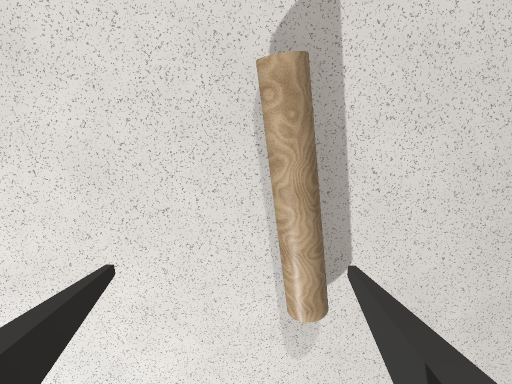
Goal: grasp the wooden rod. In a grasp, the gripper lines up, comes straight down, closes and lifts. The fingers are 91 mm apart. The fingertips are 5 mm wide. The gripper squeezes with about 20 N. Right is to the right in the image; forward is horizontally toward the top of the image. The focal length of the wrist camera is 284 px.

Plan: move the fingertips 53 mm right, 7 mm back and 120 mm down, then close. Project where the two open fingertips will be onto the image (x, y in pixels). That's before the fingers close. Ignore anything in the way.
(253, 196) and (367, 196)

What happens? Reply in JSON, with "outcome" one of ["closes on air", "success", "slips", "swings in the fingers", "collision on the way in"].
{"outcome": "success"}
